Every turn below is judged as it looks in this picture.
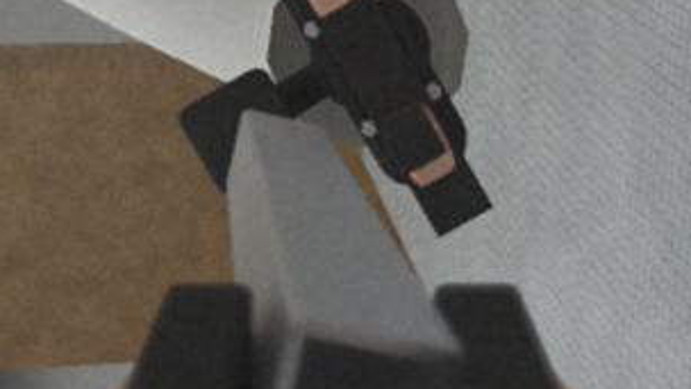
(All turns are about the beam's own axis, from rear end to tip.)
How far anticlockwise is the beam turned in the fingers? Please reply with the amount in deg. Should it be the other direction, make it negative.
-13
